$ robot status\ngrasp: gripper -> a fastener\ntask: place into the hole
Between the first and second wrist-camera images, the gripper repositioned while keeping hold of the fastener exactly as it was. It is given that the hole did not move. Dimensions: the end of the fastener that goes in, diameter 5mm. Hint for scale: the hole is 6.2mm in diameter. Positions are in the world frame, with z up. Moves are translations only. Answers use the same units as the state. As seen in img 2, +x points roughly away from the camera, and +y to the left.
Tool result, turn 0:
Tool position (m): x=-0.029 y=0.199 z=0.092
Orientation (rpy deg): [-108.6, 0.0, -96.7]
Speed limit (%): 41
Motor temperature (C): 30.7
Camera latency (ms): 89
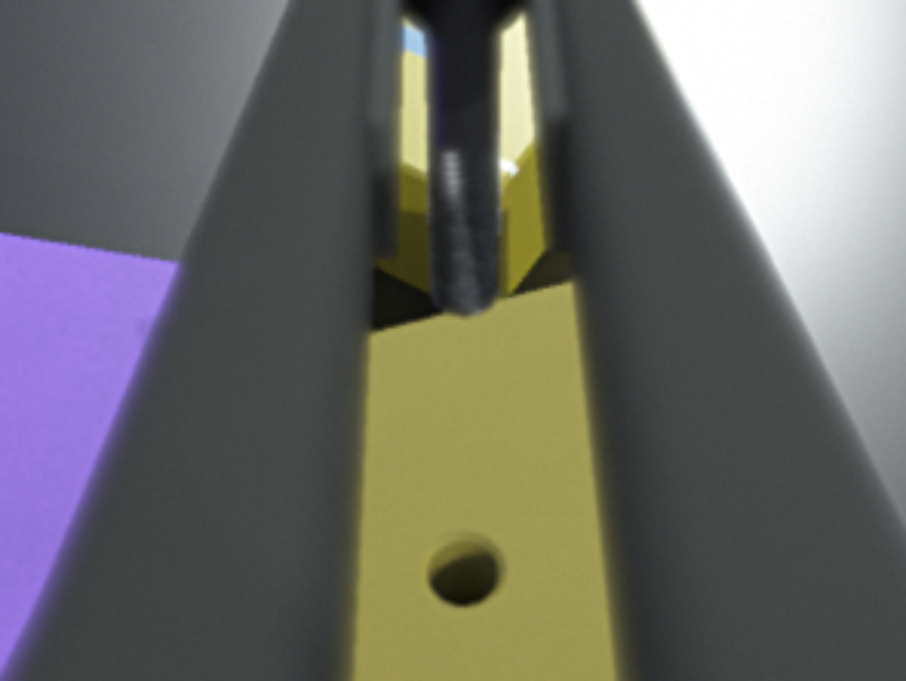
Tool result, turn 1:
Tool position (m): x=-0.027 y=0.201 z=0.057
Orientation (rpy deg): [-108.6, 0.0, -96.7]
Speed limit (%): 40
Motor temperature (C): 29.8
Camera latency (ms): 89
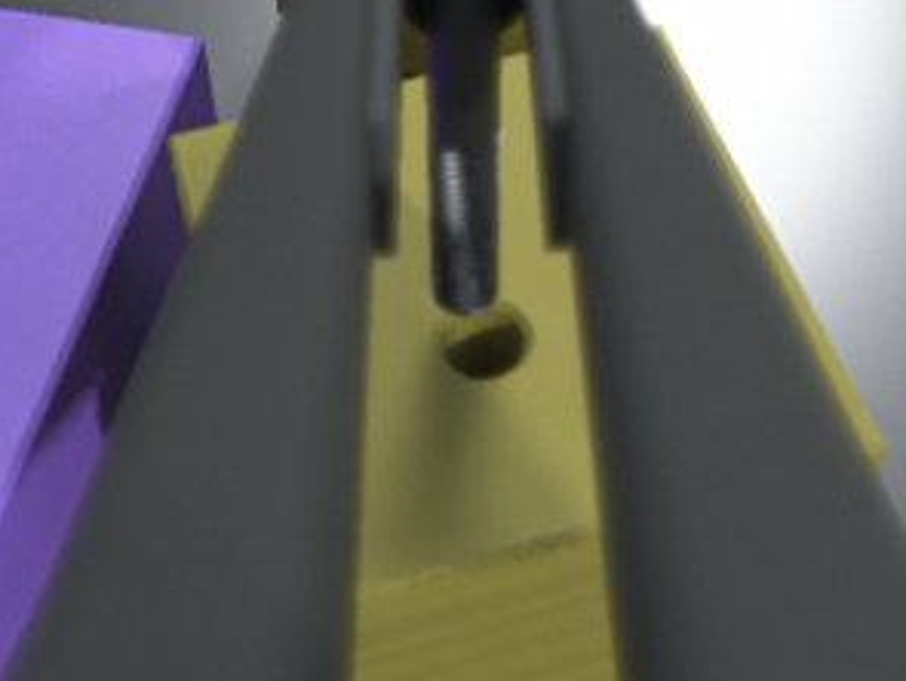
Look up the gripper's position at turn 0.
x=-0.029 y=0.199 z=0.092
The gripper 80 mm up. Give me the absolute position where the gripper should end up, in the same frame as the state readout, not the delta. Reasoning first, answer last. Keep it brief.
Now at x=-0.027 y=0.201 z=0.057
Move by x=0.000 y=0.000 z=0.080
x: -0.027 + 0.000 = -0.027
y: 0.201 + 0.000 = 0.201
z: 0.057 + 0.080 = 0.137
So: x=-0.027 y=0.201 z=0.137
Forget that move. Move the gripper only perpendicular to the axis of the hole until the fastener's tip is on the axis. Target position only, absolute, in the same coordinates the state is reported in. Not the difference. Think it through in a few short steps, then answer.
Now at x=-0.027 y=0.201 z=0.057
Move by x=-0.002 y=-0.001 z=0.000
x: -0.027 - 0.002 = -0.029
y: 0.201 - 0.001 = 0.200
z: 0.057 + 0.000 = 0.057
So: x=-0.029 y=0.200 z=0.057
